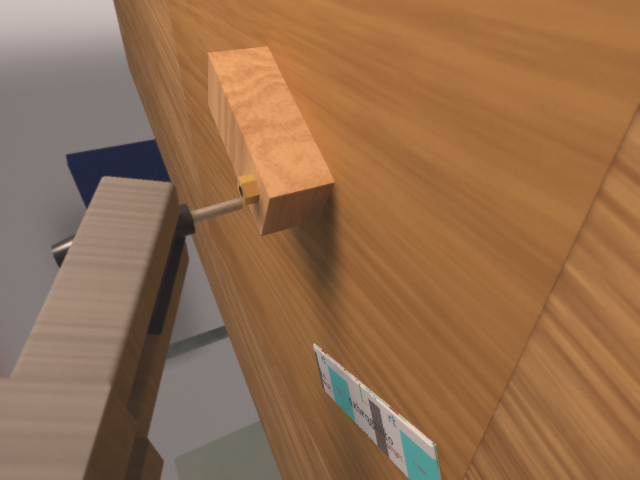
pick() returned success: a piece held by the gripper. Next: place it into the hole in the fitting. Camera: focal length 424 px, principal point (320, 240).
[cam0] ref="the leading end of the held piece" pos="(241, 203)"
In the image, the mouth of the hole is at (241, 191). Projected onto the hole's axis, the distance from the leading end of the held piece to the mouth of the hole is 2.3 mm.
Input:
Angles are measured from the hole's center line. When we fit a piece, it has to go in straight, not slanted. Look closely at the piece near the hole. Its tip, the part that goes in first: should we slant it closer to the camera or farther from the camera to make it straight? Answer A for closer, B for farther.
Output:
A
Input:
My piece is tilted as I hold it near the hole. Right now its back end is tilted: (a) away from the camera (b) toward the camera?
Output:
b
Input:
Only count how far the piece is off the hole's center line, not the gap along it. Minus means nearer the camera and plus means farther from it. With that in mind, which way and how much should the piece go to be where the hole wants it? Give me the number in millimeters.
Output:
+6.5 mm
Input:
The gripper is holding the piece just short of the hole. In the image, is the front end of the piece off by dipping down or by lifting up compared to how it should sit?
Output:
up
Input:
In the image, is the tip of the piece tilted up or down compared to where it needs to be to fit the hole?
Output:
up
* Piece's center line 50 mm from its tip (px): (83, 249)
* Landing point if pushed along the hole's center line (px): (248, 201)
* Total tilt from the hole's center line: 4°
